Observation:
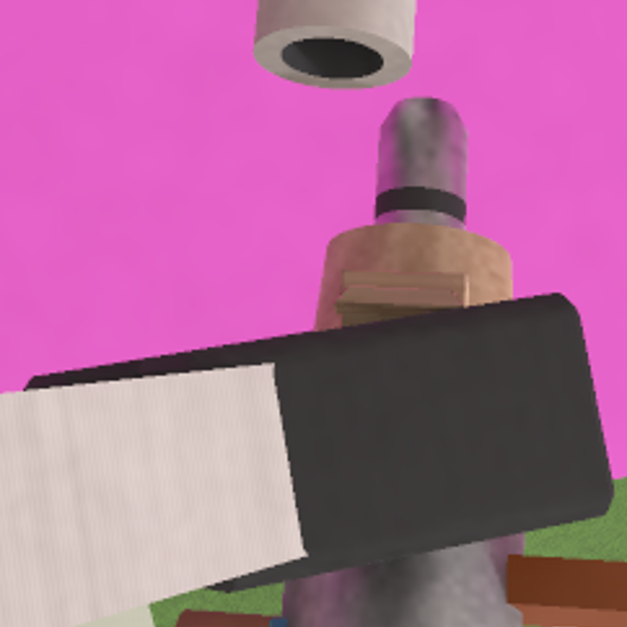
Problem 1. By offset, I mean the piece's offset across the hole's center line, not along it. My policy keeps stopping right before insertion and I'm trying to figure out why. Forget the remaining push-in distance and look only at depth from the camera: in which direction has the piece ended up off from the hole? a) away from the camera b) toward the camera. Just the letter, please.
a
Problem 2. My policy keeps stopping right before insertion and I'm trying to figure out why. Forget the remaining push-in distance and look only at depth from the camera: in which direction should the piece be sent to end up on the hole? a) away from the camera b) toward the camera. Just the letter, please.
b
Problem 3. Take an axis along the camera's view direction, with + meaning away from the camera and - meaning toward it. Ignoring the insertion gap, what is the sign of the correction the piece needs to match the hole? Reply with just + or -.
-
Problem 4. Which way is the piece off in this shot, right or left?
It's off to the right.
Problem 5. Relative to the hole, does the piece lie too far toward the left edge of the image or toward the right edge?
It lies too far toward the right edge.
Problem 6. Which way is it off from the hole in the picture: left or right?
Right
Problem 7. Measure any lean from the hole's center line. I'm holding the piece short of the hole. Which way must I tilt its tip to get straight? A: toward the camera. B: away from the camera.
A
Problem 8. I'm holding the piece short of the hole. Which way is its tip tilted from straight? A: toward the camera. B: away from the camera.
B
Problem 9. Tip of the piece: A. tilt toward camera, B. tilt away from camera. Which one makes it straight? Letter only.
A
